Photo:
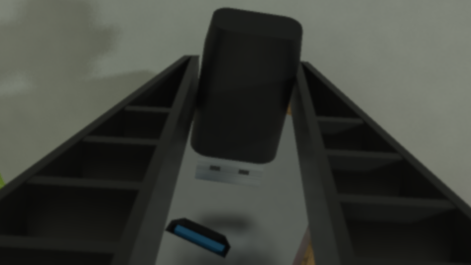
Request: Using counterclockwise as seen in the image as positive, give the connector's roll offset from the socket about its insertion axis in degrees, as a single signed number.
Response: 22
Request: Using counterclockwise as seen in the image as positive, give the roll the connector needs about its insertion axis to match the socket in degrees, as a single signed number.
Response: -22
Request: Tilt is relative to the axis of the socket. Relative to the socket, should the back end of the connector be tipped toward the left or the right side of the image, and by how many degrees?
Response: Toward the left side, 5 degrees
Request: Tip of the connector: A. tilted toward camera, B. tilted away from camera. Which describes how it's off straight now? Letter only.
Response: B
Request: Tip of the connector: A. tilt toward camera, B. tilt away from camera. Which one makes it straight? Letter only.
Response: A
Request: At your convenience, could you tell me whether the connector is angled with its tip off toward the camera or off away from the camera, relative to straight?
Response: Away
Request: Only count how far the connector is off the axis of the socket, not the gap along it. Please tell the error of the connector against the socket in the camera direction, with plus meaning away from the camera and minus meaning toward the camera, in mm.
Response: +9.2 mm
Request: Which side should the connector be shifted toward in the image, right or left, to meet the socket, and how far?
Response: Left, 5.4 mm
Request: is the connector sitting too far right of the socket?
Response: yes
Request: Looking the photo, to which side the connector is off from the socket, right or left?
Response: Right
